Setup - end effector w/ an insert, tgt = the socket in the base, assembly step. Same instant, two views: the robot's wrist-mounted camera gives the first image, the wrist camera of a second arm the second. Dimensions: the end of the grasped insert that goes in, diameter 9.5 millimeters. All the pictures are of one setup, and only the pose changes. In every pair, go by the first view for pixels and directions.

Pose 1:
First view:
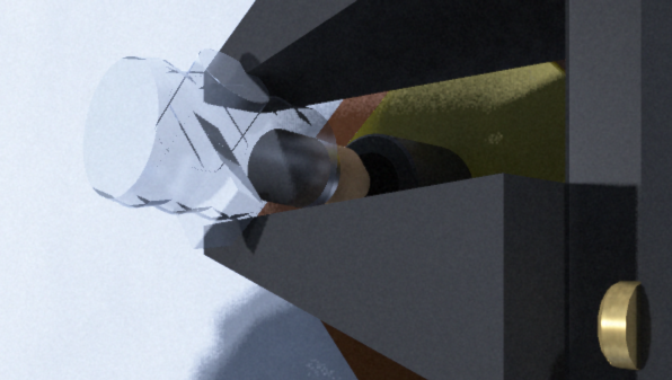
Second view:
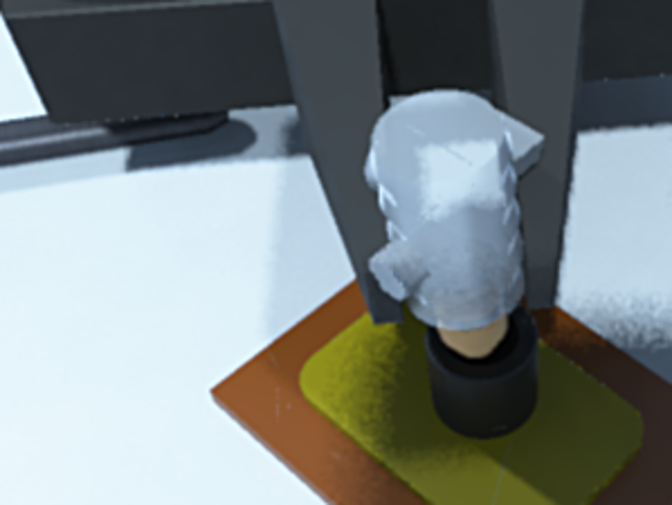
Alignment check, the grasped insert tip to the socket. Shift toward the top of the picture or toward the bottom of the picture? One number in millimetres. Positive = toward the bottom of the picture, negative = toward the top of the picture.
0.6
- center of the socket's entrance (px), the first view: (366, 190)
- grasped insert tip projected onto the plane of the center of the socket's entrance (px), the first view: (357, 185)
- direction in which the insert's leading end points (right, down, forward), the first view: [0.78, 0.07, 0.62]

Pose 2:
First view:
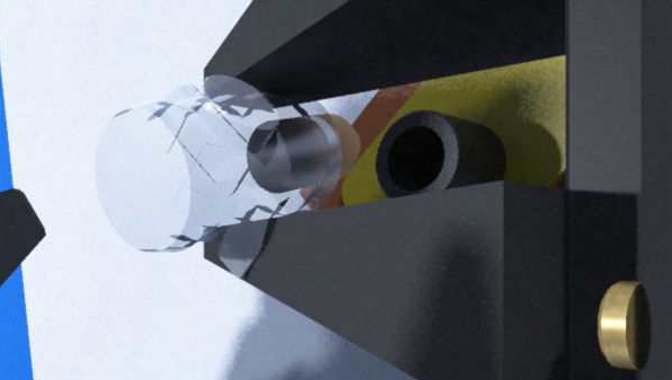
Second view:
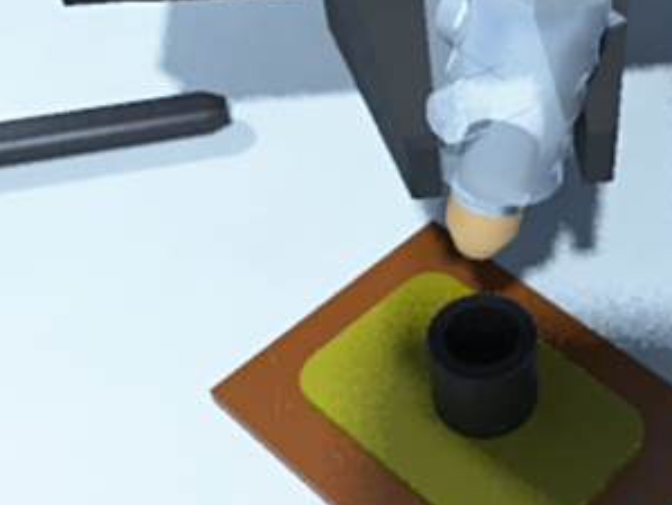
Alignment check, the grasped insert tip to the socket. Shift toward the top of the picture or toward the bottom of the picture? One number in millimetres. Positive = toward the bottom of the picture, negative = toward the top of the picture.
0.1
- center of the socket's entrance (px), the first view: (414, 158)
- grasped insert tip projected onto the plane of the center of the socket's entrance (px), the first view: (417, 158)
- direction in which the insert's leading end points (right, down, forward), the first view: [0.69, -0.23, 0.68]

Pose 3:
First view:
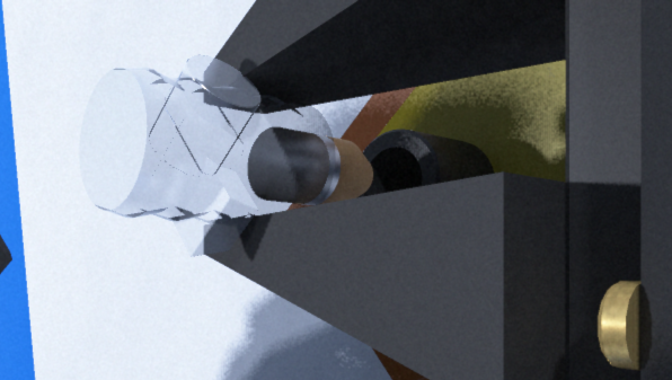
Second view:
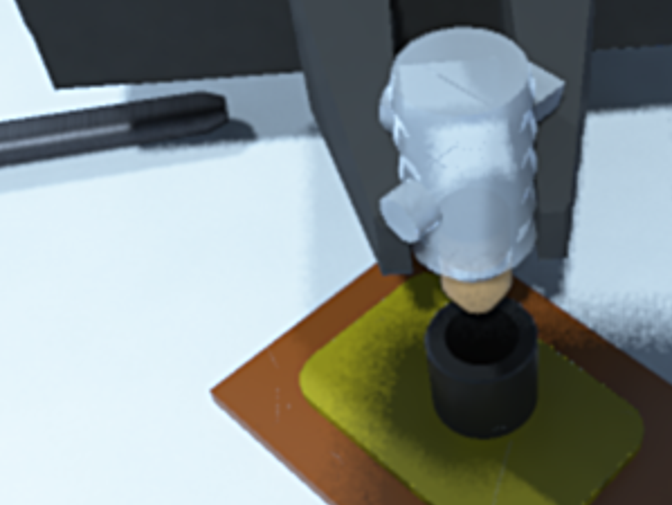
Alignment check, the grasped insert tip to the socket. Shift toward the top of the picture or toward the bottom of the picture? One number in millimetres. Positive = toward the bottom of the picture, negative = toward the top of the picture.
0.3
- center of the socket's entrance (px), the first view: (391, 182)
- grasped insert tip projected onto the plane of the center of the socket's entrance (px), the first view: (394, 181)
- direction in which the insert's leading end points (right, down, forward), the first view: [0.81, 0.02, 0.58]
